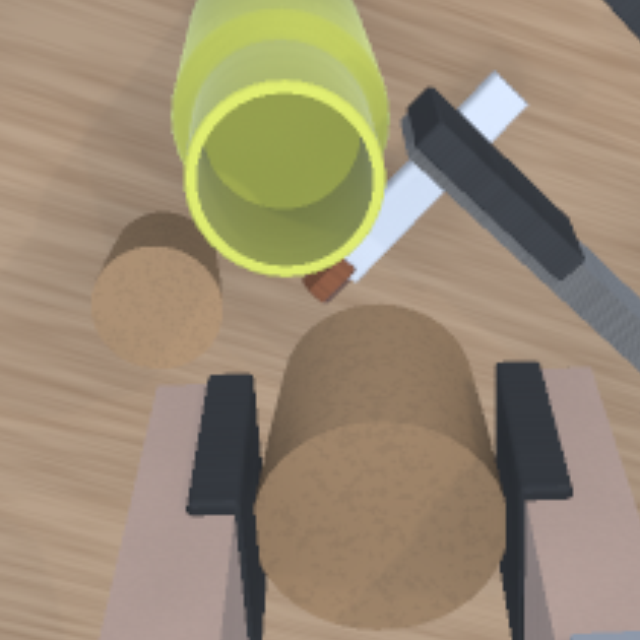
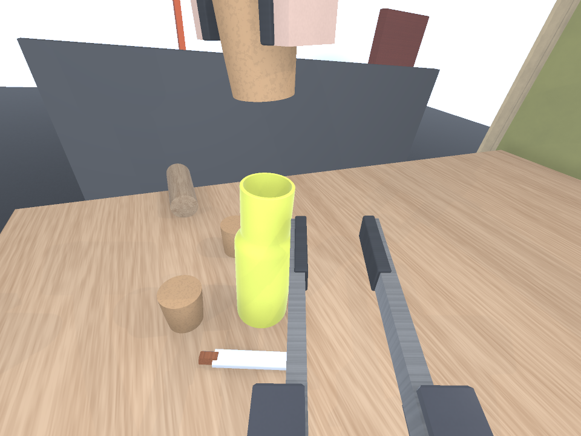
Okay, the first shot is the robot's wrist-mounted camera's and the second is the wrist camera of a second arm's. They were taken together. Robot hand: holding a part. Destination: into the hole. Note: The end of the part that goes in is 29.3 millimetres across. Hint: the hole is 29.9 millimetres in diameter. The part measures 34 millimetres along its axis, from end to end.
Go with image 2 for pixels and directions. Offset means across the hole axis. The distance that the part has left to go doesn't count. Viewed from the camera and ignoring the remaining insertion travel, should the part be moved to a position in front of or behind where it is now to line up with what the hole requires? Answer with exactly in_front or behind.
behind
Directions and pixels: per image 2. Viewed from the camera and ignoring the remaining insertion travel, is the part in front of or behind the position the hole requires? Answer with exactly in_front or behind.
in_front
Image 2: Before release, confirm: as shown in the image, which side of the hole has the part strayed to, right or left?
Left
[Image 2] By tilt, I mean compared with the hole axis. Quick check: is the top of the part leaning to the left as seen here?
Yes.
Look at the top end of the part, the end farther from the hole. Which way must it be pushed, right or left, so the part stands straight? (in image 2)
Right
